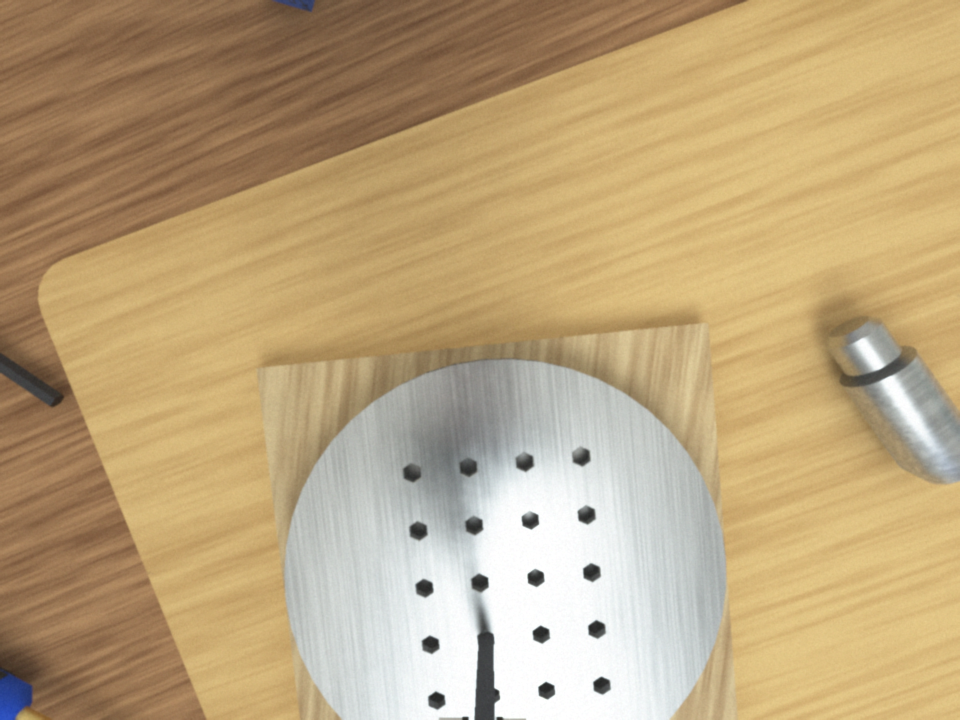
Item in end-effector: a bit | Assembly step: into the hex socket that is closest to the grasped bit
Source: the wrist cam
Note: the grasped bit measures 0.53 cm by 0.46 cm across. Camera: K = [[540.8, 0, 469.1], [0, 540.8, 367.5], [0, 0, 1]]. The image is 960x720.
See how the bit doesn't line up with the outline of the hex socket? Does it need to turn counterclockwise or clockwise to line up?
counterclockwise
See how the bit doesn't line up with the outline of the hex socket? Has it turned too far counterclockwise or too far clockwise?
clockwise
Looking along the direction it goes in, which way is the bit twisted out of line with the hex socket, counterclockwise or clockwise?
It's twisted 5° clockwise out of line.
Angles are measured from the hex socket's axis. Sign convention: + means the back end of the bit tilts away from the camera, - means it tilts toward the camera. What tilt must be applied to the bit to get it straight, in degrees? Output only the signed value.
+8
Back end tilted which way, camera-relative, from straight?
Toward the camera.
